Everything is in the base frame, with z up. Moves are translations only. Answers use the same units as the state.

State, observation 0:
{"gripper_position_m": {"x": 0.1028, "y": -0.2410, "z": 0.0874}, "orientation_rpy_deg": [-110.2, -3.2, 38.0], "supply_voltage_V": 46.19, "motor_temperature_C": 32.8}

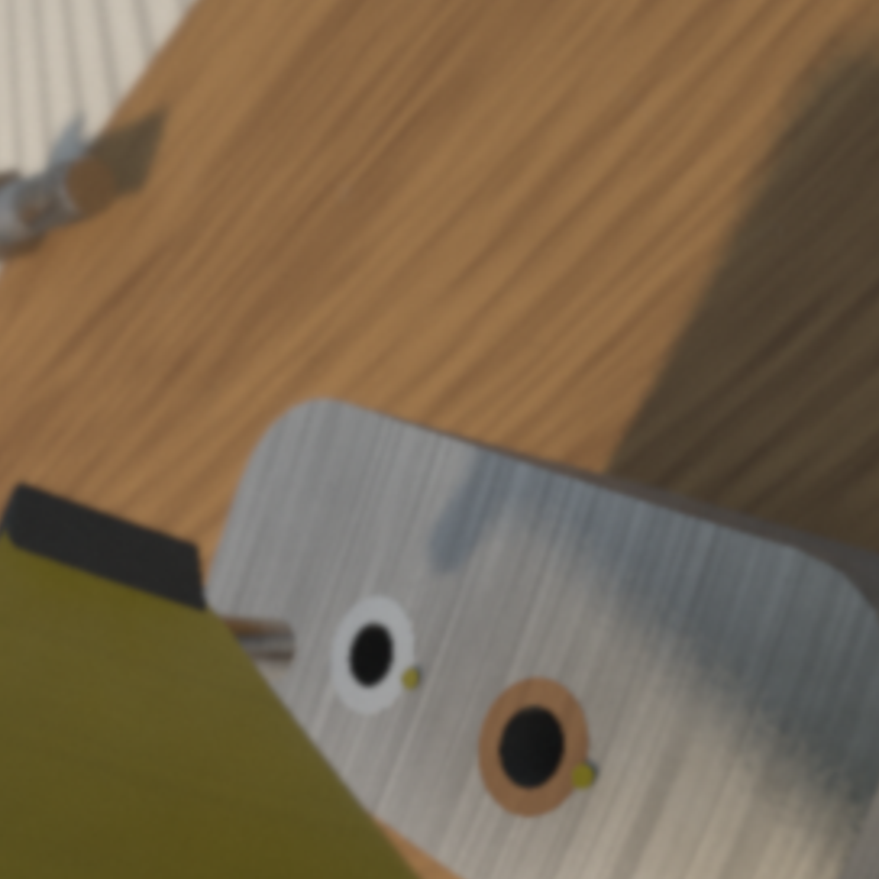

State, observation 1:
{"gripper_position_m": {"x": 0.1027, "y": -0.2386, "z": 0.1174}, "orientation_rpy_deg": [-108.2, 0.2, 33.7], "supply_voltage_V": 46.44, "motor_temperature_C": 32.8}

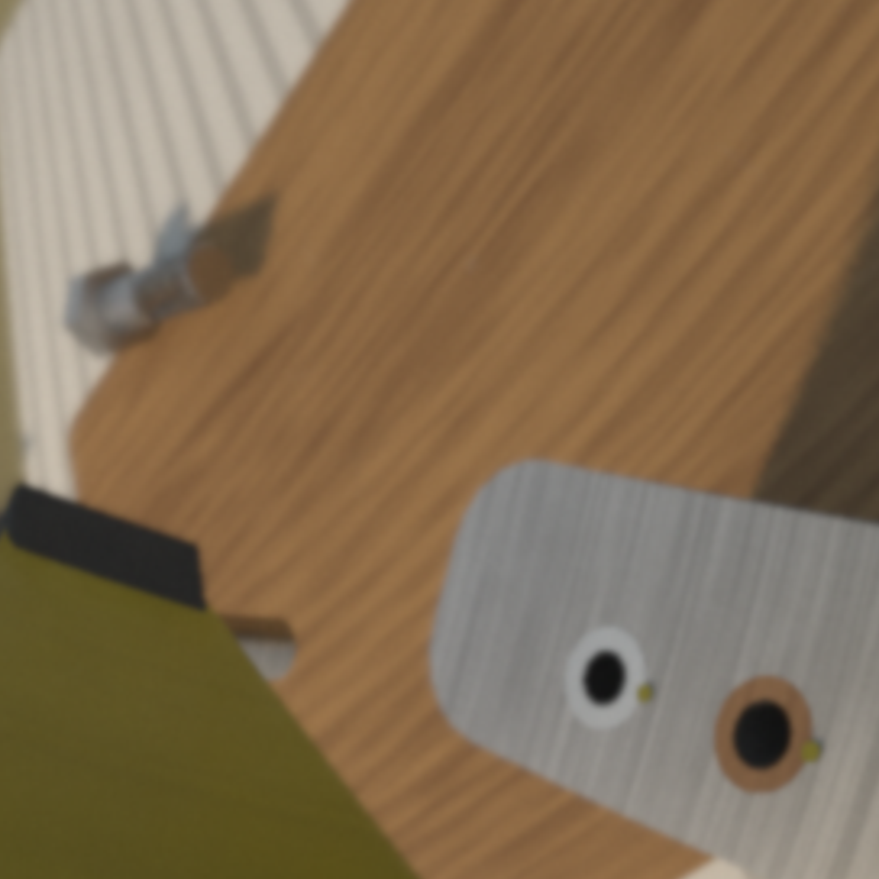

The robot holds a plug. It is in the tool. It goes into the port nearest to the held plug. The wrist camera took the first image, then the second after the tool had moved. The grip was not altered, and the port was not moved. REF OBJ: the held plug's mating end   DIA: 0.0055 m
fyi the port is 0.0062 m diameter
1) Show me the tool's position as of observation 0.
{"x": 0.1028, "y": -0.2410, "z": 0.0874}
